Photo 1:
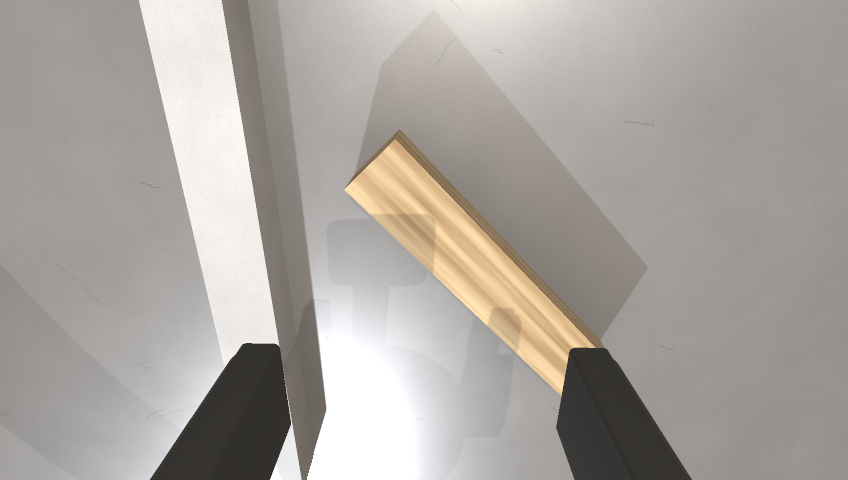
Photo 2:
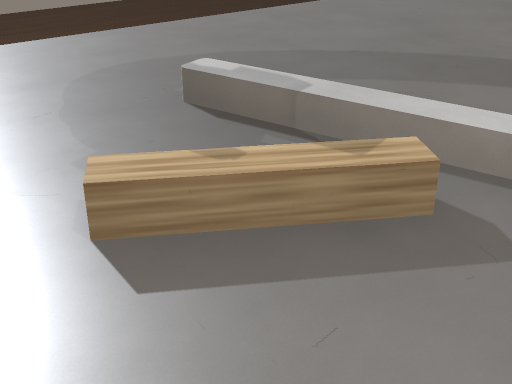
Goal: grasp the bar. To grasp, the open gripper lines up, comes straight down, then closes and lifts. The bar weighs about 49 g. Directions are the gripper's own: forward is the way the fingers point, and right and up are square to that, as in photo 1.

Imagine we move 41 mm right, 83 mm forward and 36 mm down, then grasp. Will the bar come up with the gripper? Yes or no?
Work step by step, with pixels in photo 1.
Open fingertips: [445, 319] and [588, 321]
Their height above the table: 6 mm
Way in: a finger hits the bar at [601, 367].
Answer: No
